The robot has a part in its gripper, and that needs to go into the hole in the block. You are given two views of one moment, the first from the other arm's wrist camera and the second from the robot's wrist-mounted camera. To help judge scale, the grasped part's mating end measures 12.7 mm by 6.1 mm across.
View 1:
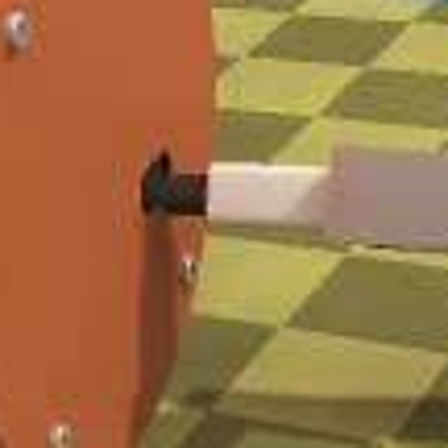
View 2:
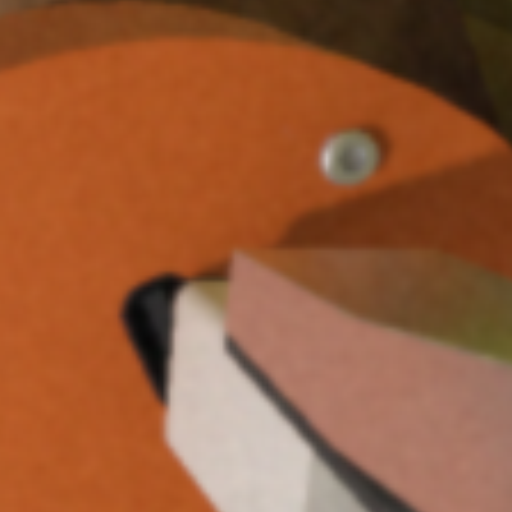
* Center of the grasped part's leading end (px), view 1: (168, 194)
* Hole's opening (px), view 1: (156, 181)
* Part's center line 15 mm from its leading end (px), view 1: (262, 198)
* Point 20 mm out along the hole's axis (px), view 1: (279, 191)
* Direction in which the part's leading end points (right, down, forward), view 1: [-0.92, -0.06, 0.38]
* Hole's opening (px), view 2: (175, 343)
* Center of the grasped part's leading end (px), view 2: (201, 341)
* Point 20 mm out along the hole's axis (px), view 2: (247, 432)
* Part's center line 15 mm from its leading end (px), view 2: (253, 392)
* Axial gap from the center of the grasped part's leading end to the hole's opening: 2 mm
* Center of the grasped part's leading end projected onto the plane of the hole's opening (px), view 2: (195, 334)
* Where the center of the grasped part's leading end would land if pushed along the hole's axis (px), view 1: (156, 193)

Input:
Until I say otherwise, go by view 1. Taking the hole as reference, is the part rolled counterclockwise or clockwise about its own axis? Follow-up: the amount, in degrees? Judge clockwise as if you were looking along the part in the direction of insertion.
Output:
28 degrees clockwise

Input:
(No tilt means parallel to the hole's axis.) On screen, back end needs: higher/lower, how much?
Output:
Lower, 2°

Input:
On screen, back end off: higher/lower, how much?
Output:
Higher, 2°

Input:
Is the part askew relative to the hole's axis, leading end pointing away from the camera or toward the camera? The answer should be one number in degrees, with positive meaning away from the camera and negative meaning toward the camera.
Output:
-5

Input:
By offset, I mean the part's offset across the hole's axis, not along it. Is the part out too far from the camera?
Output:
Yes

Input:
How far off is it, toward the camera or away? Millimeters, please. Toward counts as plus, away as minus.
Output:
-1 mm

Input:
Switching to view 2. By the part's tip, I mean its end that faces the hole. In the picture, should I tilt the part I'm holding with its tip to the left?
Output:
Yes

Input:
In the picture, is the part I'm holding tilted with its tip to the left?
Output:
No

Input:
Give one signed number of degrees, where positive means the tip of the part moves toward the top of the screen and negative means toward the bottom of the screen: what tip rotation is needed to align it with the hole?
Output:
5

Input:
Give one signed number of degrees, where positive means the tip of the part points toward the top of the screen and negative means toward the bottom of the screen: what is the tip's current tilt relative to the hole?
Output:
-5
